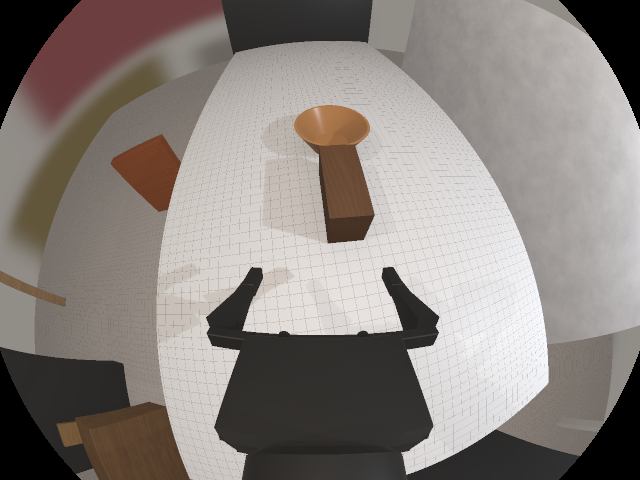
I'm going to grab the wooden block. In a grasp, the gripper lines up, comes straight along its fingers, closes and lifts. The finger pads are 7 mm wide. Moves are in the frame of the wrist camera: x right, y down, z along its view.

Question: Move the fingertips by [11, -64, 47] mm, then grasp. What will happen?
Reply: It's held firmly, and lifts cleanly.
